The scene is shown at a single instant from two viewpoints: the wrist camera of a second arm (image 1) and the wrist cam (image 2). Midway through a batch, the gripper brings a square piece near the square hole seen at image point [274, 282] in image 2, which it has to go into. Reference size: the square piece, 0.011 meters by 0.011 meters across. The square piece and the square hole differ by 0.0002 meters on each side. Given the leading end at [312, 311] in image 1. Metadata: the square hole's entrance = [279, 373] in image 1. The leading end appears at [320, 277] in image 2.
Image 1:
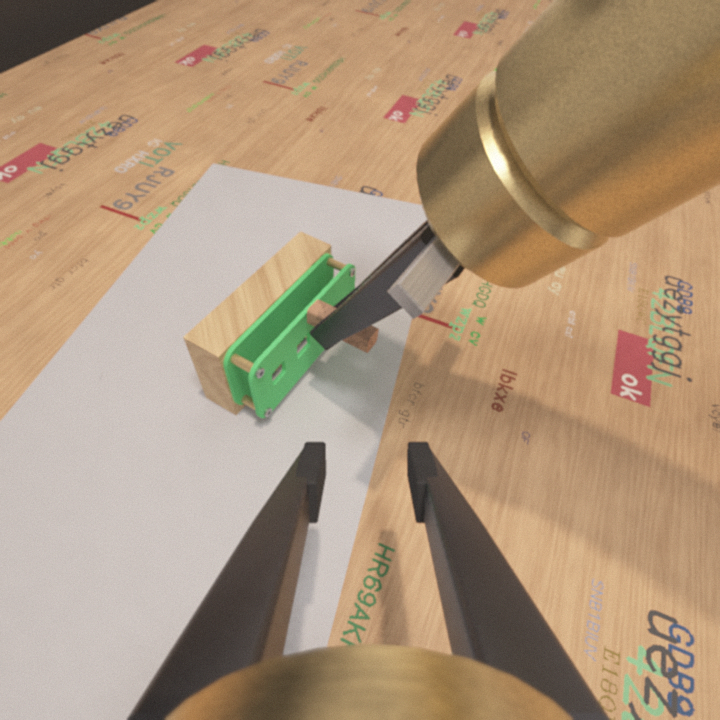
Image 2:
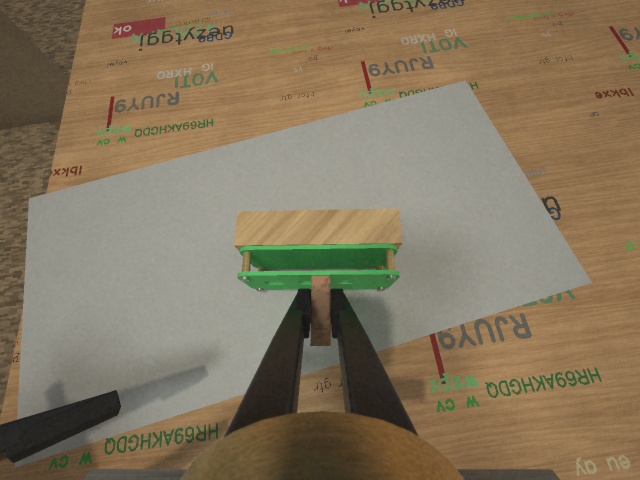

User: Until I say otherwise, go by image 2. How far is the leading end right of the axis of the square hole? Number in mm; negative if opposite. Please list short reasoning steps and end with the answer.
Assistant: Leading end at [320, 277], square hole at [274, 282]
Gap along the axis ≈ 1.2 mm
Pushed straight in, it lands at [320, 275]
Its miss has a component of 46.2 px right
Scale that way ≈ 1.63 px/mm
Offset = 46.2 / 1.63 = 28.3 mm
=> +28.3
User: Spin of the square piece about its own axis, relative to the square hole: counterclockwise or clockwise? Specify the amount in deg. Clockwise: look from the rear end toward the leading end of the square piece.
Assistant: 2 degrees clockwise
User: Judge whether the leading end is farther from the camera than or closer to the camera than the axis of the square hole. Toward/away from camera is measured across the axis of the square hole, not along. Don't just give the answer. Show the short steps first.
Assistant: Image 2: leading end at [320, 277], square hole at [274, 282]
Image 1: leading end at [312, 311], square hole at [279, 373]
Let g be the gap along the axis, d the offset away from image 2's camera, and s the offset to the right in image 2
s ≈ 28.3 mm
In image 2 it looks -3.9 mm out along the axis: 0.98 g + 0.19 d - 0.01 s = -3.9
In image 1 it looks -37.3 mm across the axis (down is positive): 0.57 d - 0.82 s = -37.3
Solving: g = 1.1 mm, d = -24.7 mm
=> Closer
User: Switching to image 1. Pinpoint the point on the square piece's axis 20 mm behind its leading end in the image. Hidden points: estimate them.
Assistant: [344, 327]
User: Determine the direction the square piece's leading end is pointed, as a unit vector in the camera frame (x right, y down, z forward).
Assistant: [-0.86, -0.44, 0.27]
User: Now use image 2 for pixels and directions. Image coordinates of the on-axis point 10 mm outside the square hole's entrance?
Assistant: [273, 298]
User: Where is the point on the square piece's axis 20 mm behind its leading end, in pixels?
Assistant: [320, 313]
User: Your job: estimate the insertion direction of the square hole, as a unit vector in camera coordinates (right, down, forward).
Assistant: [0.00, -0.94, 0.33]
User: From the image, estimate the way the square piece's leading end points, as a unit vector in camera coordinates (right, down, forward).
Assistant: [0.00, -0.94, 0.33]
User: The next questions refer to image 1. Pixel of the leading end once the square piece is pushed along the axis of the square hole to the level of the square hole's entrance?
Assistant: [311, 310]
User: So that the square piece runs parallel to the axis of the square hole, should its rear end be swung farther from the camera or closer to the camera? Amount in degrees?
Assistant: 0 degrees
